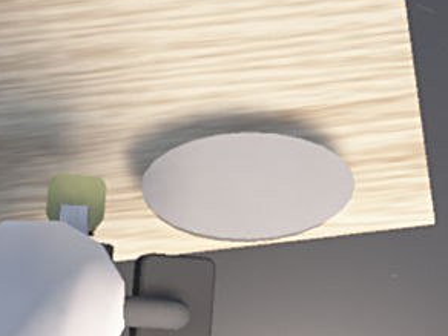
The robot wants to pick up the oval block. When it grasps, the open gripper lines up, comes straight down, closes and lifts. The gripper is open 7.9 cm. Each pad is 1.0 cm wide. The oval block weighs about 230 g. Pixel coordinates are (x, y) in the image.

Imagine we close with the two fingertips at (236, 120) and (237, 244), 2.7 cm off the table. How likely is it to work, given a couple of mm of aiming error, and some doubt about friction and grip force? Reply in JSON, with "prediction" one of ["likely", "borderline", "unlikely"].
{"prediction": "likely"}
